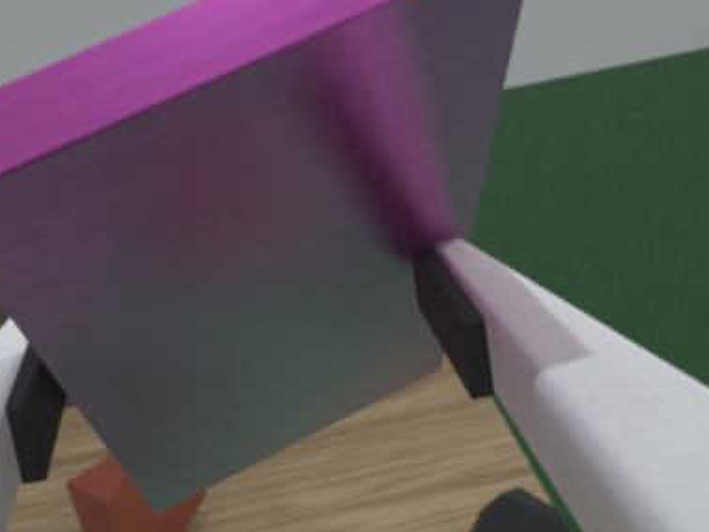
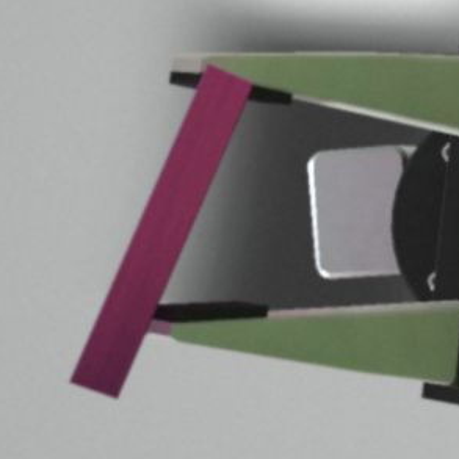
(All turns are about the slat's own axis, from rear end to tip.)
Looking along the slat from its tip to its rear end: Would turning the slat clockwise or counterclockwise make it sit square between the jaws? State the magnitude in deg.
counterclockwise, 16.4 deg
